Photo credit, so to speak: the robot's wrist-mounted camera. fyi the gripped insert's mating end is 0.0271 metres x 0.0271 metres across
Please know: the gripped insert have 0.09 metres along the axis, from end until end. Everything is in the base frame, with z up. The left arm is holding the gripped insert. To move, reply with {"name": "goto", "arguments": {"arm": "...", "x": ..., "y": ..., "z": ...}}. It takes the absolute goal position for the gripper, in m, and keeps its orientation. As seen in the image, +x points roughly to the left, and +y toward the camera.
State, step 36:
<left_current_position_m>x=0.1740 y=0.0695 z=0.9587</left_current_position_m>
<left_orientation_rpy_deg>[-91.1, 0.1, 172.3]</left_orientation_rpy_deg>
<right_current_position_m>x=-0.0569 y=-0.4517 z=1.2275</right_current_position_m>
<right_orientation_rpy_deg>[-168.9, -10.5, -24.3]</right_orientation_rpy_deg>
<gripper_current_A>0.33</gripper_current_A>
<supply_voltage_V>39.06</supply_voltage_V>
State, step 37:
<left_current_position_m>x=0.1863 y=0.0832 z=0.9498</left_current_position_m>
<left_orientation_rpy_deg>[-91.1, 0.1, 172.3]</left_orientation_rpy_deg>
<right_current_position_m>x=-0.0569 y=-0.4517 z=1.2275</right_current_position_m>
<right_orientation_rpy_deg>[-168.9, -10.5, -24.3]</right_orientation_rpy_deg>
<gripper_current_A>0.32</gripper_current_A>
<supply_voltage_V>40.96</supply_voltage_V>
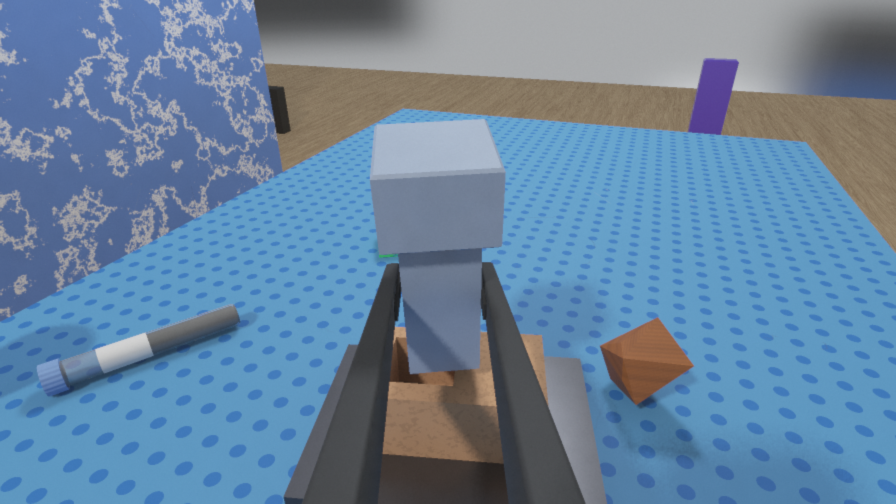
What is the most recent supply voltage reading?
40.96 V
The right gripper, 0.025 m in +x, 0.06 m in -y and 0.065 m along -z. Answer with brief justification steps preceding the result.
Now at x=-0.0569 y=-0.4517 z=1.2275
Move by x=0.0250 y=-0.0600 z=-0.0650
x: -0.0569 + 0.0250 = -0.0319
y: -0.4517 - 0.0600 = -0.5117
z: 1.2275 - 0.0650 = 1.1625
Final answer: {"name": "goto", "arguments": {"arm": "right", "x": -0.0319, "y": -0.5117, "z": 1.1625}}
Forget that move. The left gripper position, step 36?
x=0.1740 y=0.0695 z=0.9587
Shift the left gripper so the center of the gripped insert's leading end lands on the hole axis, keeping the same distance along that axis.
{"name": "goto", "arguments": {"arm": "left", "x": 0.1944, "y": 0.0810, "z": 0.9498}}
